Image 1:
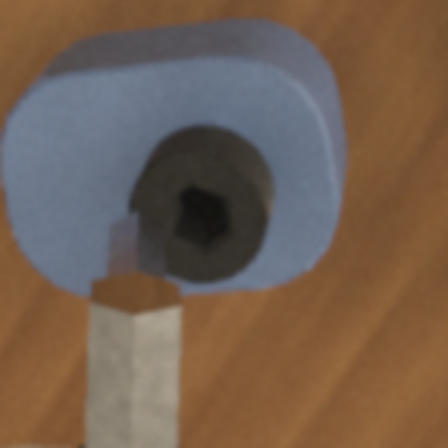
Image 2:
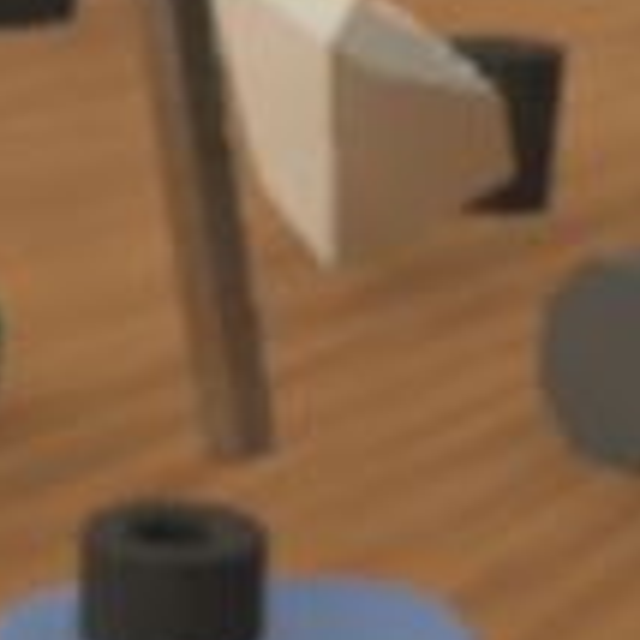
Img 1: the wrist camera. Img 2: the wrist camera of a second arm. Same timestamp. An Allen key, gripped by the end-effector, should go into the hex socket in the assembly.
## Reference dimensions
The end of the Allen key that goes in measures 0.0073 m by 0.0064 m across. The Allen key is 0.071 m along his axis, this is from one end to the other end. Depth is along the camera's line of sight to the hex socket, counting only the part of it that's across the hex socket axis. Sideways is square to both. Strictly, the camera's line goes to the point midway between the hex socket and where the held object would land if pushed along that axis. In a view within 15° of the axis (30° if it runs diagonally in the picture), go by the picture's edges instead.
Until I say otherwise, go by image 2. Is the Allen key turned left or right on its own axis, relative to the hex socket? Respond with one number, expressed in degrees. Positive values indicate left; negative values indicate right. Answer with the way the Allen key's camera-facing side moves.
+11
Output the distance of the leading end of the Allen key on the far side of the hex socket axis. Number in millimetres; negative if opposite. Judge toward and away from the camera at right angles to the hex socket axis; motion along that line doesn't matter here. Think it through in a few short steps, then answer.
Image 2: tip at x=242, y=451, hex socket at x=173, y=528
Image 1: tip at x=136, y=239, hex socket at x=196, y=218
Let g be the gap along the axis, d the offset away from image 2's camera, and s the offset to the right in image 2
s ≈ 5.9 mm
In image 2 it looks 7.0 mm out along the axis: 0.94 g + 0.33 d = 7.0
In image 1 it looks 4.9 mm out along the axis: 0.4 g + 0.86 d + 0.31 s = 4.9
Solving: g = 7.4 mm, d = 0.1 mm
Final answer: +0.1
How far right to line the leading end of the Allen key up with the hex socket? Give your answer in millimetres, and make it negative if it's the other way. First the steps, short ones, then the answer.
Tip at x=242, y=451, hex socket at x=173, y=528
Gap along the axis ≈ 7.4 mm
Pushed straight in, it lands at x=239, y=530
Its miss has a component of 66.6 px right
Scale that way ≈ 11.27 px/mm
Offset = 66.6 / 11.27 = 5.9 mm
Final answer: -5.9
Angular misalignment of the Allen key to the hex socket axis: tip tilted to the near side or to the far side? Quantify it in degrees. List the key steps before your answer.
If it were straight, the Allen key would be seen about 72° from end-on
It's seen about 72° from end-on
Its rear end leans 72 - 72 = 0°
Final answer: 0°
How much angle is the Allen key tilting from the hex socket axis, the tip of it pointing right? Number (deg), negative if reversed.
+10
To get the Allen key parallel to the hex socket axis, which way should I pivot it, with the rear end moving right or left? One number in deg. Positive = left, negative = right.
-10
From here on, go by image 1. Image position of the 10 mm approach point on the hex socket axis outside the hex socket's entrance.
x=183, y=252
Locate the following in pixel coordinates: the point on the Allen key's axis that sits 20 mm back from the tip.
x=134, y=315
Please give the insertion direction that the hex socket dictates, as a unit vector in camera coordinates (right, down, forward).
[0.22, -0.15, 0.96]
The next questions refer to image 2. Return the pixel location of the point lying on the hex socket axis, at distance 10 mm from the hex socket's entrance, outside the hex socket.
x=176, y=421
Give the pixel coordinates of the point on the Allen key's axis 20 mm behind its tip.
x=209, y=231
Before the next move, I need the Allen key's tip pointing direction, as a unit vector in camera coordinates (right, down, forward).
[0.13, 0.93, 0.35]
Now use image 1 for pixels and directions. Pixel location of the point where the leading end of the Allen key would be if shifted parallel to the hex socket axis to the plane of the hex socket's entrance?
x=148, y=215
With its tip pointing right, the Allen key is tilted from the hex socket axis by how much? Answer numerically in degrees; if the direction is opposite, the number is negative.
-9
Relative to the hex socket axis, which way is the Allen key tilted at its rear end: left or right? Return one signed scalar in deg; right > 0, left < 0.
+9
